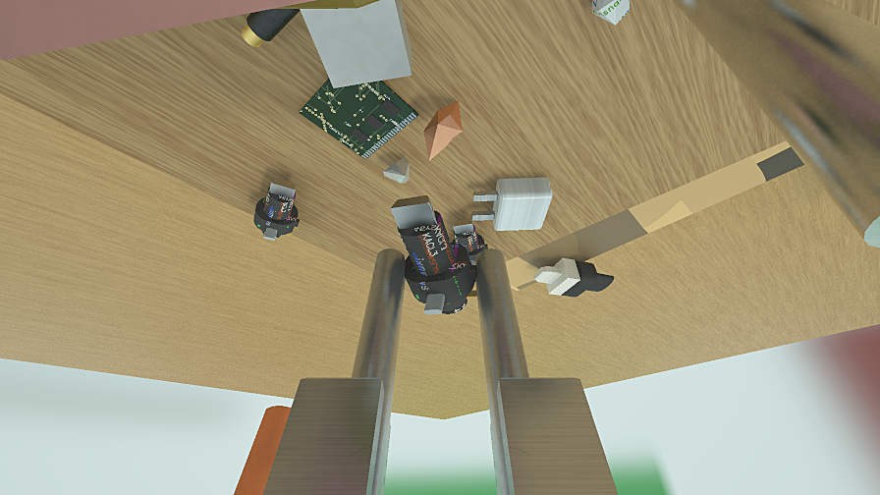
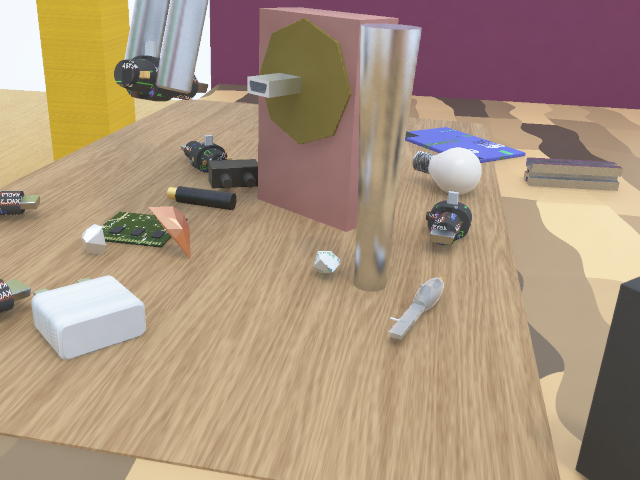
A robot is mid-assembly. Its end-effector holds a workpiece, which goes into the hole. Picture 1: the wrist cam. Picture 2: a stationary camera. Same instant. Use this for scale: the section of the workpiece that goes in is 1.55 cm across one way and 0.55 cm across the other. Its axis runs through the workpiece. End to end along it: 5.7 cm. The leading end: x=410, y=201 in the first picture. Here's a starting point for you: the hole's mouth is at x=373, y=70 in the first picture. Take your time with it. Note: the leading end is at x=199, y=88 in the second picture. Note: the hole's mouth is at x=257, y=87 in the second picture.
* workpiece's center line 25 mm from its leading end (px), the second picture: x=168, y=82

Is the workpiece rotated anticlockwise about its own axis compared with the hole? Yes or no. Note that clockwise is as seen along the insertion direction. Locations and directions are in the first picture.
yes

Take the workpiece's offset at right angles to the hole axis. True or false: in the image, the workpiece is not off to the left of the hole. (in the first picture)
False

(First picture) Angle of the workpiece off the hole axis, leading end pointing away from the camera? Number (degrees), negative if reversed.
16.2

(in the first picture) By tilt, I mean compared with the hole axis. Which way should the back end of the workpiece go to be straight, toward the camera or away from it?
Away from the camera, by 16.2°.

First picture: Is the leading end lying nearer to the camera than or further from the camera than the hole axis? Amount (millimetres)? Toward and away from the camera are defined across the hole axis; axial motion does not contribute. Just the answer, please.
3.6 mm nearer

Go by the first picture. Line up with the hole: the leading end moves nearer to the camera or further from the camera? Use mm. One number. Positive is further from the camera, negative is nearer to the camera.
3.6

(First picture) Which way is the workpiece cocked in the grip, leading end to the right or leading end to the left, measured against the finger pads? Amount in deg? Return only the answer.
16.0 degrees left

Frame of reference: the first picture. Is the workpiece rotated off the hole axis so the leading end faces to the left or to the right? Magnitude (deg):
3.4 degrees left

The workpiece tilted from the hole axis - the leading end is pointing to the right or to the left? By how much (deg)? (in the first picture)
3.4 degrees left
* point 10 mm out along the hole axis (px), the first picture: x=384, y=104
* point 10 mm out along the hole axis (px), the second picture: x=246, y=88
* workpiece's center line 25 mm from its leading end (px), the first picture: x=430, y=251
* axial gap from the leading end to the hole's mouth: 47.5 mm
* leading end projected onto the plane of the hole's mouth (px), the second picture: x=257, y=81
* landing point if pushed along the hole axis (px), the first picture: x=370, y=79

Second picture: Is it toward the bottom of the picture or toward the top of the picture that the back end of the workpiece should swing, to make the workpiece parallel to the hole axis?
down

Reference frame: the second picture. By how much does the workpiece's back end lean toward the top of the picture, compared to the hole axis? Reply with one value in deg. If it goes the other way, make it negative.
12.7
